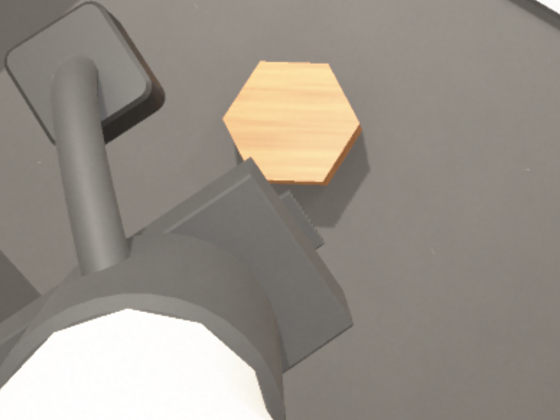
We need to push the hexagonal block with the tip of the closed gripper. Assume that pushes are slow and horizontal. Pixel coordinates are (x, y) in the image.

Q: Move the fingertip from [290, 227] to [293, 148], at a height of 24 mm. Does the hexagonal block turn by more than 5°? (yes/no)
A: no

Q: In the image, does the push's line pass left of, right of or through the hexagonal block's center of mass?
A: Through it

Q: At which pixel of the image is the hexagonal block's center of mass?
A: [294, 124]

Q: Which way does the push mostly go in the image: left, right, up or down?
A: up
